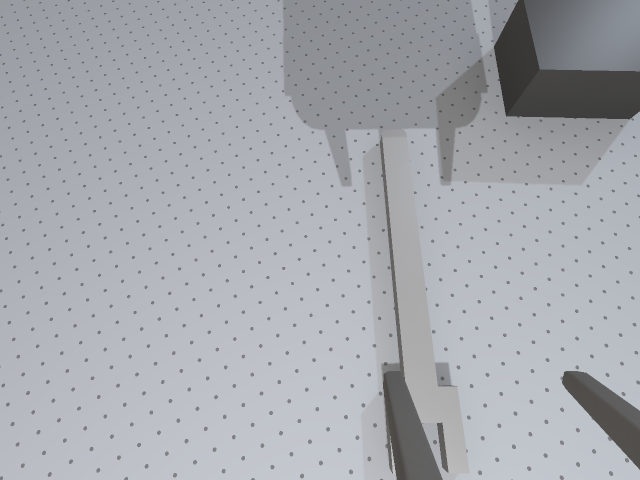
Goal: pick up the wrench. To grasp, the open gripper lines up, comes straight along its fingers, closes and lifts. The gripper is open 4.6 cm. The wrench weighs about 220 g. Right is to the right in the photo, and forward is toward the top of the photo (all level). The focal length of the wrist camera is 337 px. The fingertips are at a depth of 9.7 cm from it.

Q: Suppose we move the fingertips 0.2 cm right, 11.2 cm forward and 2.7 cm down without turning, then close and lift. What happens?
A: The fingers miss it, and close on air.

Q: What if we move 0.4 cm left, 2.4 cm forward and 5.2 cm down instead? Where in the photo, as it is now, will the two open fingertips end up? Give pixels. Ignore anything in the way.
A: (364, 317) and (465, 316)

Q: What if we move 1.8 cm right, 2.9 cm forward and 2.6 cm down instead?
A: (426, 295) and (546, 295)

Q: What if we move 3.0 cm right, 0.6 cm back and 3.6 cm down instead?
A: (463, 391) and (586, 391)

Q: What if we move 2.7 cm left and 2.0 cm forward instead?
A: (309, 307) and (459, 306)

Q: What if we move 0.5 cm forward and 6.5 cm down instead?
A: (372, 361) and (470, 361)

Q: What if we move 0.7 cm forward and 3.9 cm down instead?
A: (380, 356) and (495, 356)
